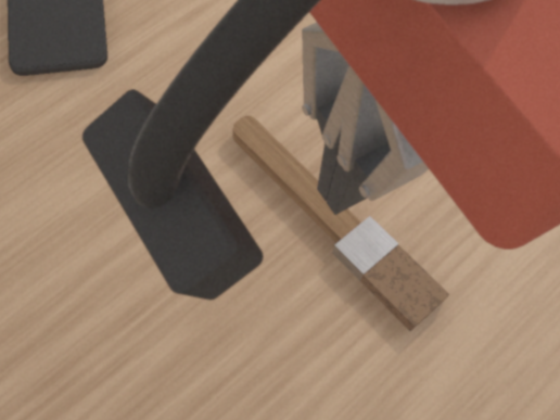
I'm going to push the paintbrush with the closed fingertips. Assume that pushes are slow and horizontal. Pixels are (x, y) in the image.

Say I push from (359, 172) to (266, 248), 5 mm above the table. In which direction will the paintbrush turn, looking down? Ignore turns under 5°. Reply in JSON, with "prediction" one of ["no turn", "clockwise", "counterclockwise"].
{"prediction": "counterclockwise"}
